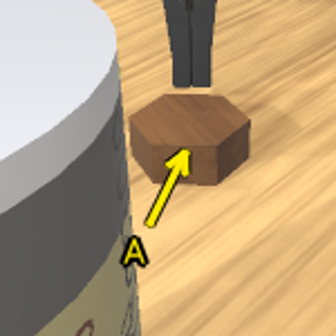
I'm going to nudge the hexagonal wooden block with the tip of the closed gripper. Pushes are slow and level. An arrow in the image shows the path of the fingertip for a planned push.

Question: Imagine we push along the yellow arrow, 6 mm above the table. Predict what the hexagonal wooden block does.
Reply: It slides along with almost no turn.
